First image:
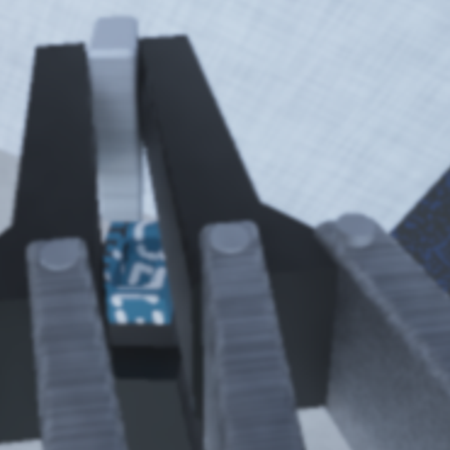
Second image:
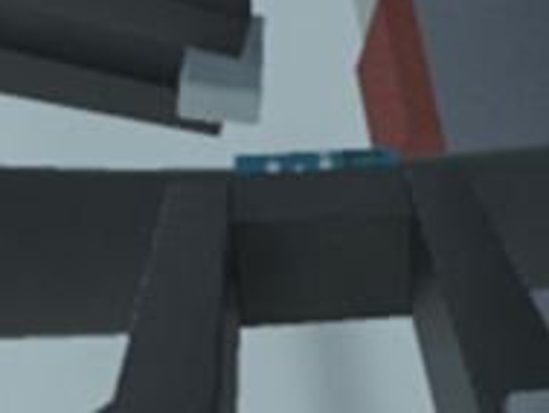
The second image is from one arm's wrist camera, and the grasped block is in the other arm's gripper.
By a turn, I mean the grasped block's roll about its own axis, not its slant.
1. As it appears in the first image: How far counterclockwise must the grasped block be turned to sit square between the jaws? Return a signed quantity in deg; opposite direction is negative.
+7.7

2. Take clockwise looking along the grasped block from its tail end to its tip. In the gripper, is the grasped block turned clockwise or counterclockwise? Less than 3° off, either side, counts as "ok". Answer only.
clockwise

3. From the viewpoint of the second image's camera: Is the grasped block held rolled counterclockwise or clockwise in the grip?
counterclockwise
